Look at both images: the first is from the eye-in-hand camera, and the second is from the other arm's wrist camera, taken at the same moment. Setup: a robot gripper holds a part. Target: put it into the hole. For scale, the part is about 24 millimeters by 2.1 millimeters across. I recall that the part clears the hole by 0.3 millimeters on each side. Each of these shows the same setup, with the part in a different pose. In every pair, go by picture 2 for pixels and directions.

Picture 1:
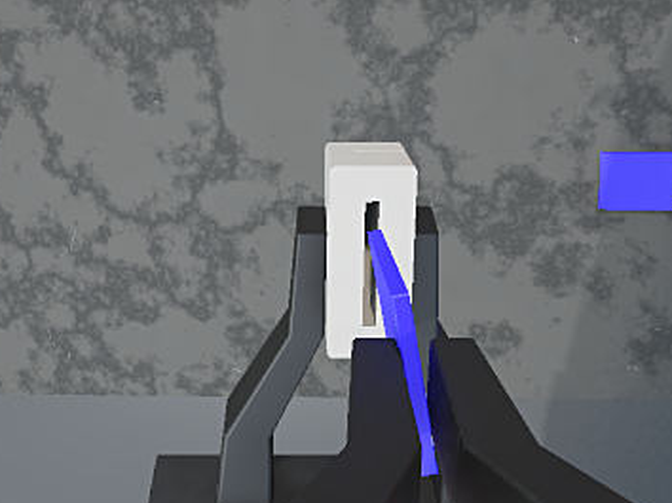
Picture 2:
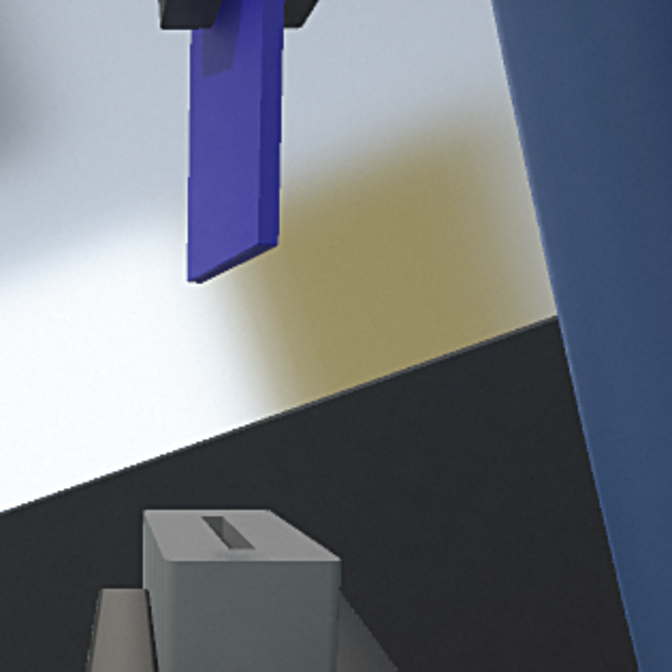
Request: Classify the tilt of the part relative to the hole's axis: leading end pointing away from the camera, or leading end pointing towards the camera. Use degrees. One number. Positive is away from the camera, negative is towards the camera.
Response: -3
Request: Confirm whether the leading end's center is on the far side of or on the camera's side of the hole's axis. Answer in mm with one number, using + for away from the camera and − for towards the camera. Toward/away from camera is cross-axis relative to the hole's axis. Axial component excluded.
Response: 3.0
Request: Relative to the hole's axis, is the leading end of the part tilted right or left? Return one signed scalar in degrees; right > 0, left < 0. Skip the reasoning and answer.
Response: 0
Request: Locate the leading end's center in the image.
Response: (227, 266)
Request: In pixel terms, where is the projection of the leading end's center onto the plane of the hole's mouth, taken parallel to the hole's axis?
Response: (223, 527)
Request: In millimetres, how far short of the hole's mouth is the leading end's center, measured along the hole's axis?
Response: 28.1 mm

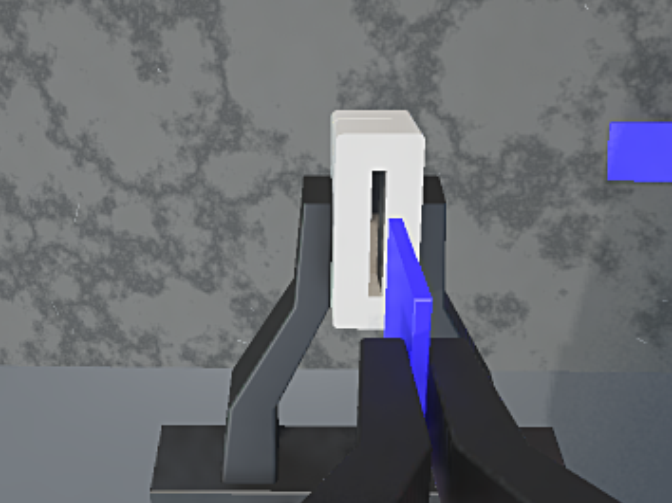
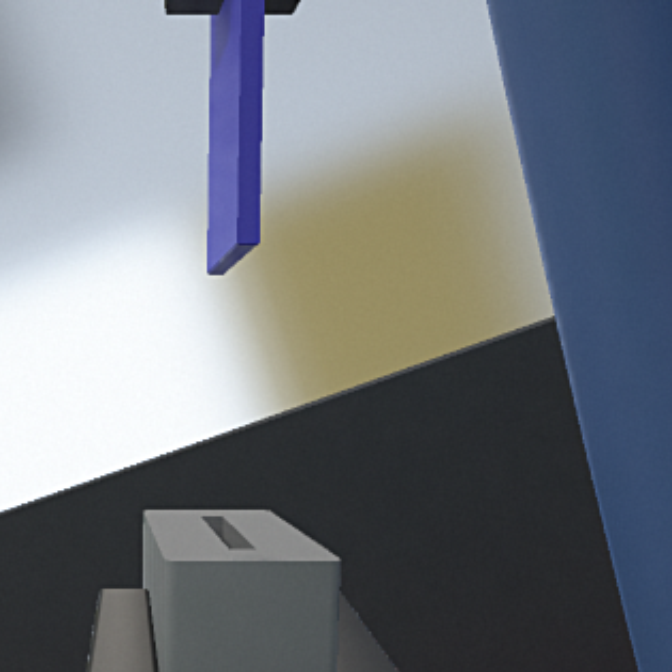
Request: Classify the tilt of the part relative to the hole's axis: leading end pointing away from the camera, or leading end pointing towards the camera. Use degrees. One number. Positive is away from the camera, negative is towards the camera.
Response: 0
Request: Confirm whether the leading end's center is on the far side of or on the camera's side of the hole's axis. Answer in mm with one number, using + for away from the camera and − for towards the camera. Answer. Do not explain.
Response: 0.0
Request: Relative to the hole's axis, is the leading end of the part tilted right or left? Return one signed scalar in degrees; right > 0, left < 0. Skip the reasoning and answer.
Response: 0
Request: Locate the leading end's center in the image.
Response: (230, 261)
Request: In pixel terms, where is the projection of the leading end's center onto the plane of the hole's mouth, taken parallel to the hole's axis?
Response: (225, 531)
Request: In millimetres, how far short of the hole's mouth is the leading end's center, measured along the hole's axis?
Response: 28.2 mm

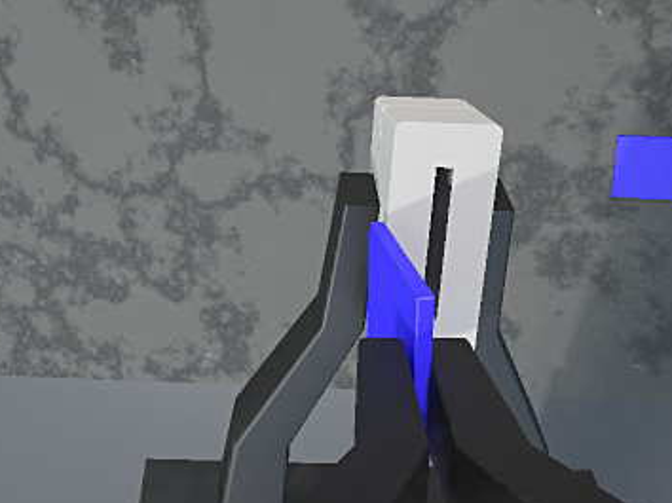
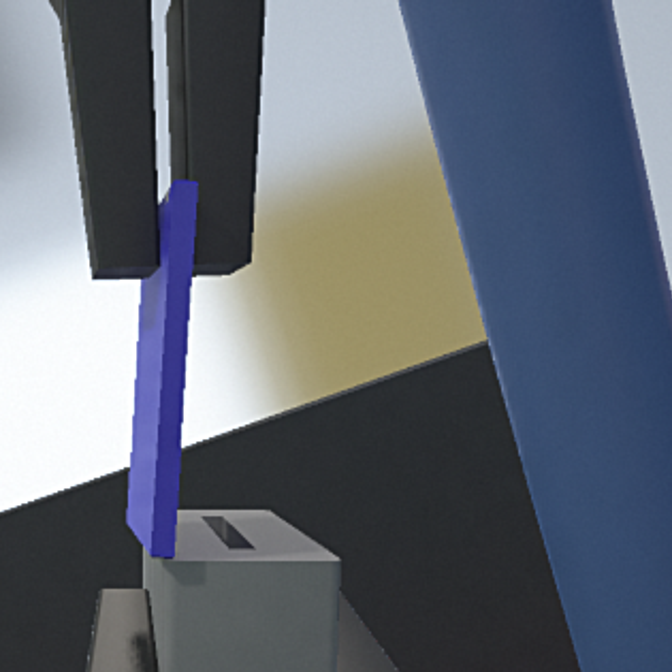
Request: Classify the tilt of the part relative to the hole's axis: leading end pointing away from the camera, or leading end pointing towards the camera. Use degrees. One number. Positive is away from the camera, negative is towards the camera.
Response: -1
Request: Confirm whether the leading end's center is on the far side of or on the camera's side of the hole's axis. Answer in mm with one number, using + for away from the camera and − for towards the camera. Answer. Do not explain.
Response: -9.1
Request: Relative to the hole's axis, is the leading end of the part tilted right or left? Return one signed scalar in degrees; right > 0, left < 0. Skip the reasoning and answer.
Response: -3
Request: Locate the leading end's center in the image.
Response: (147, 539)
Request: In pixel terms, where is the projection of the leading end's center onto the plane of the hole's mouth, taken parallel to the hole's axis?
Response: (147, 542)
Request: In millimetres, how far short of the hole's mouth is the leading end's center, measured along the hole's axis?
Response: 0.3 mm

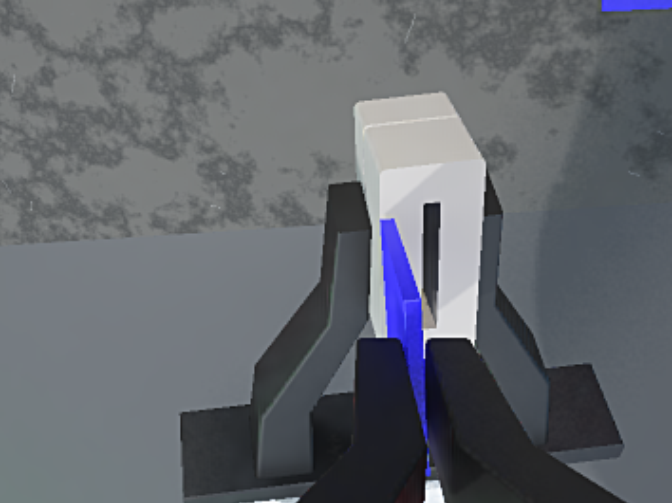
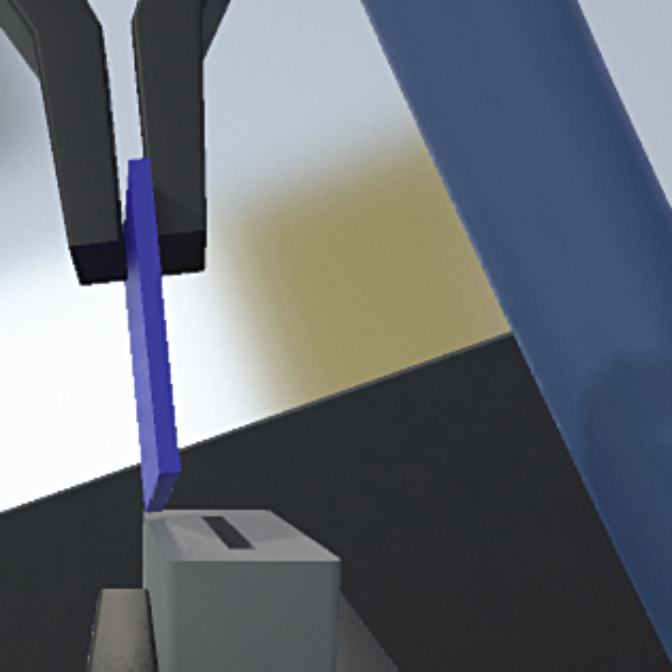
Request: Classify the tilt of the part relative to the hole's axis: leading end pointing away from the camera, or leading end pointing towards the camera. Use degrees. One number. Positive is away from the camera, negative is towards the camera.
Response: -15
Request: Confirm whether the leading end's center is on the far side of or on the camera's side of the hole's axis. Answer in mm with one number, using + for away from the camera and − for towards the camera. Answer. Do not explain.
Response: -1.5
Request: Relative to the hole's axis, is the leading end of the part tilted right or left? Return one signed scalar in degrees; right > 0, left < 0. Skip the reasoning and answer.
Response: 6
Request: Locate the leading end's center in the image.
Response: (161, 495)
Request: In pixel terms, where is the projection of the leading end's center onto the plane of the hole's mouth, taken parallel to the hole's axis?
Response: (161, 532)
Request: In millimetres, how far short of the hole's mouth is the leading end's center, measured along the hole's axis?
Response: 3.9 mm

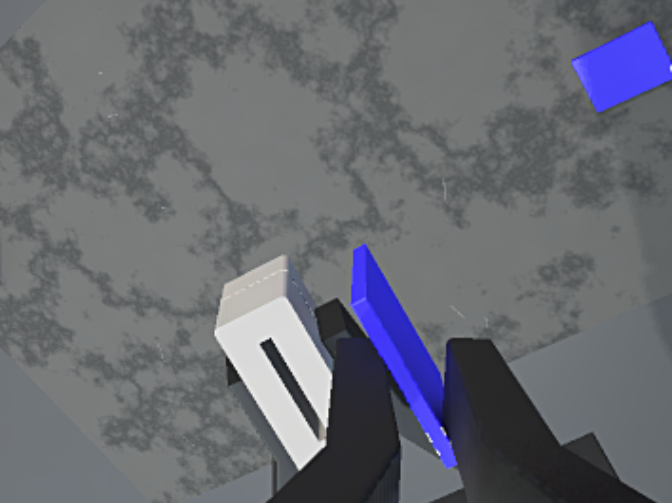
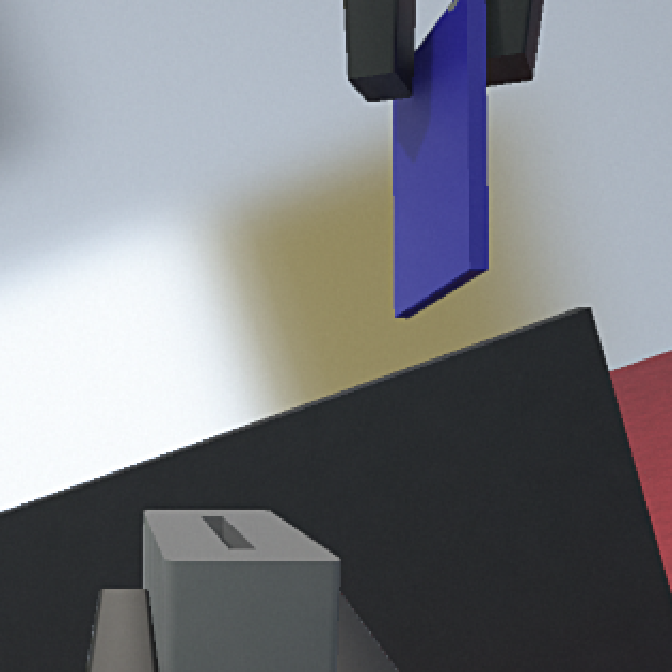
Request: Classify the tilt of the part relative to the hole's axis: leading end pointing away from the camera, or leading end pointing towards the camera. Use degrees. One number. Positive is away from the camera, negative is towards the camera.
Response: -8
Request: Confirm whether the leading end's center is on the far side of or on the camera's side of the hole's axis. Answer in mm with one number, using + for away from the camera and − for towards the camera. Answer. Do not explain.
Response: 23.1
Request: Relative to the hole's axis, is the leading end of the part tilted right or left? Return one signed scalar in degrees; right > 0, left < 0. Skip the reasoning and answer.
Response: 2
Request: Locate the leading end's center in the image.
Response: (436, 297)
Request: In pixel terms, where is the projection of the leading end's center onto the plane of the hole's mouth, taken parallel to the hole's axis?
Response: (427, 511)
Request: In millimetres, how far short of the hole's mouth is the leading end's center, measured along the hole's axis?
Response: 26.1 mm

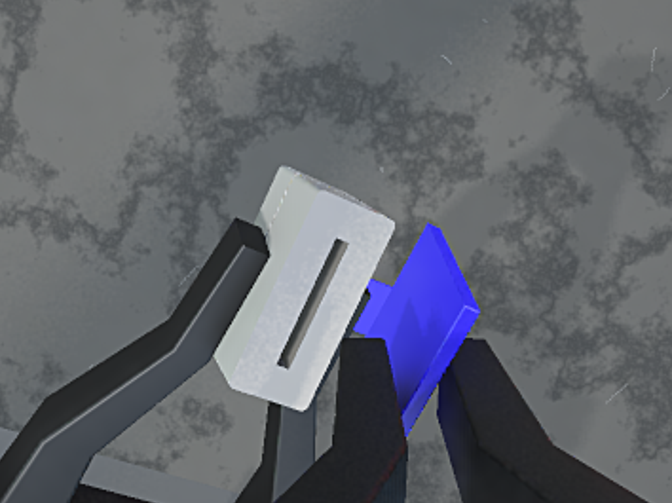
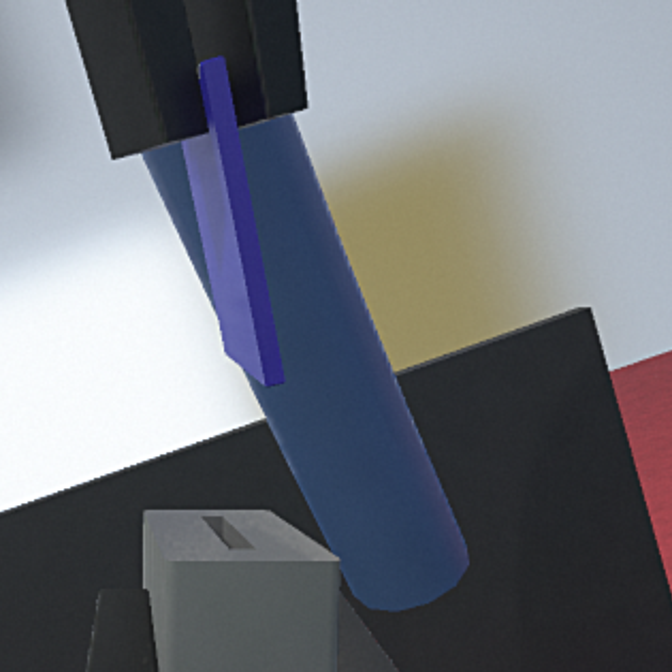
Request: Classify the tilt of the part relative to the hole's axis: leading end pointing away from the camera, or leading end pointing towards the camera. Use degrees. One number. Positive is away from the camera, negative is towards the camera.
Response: 12
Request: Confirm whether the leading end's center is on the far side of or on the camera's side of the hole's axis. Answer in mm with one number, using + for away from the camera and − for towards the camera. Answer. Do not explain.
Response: 10.4
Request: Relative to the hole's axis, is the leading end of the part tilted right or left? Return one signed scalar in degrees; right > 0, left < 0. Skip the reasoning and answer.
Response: 12
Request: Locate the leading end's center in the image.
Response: (252, 368)
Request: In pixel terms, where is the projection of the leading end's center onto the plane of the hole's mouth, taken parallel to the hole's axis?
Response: (249, 519)
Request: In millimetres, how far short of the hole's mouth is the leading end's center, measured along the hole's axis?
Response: 17.5 mm
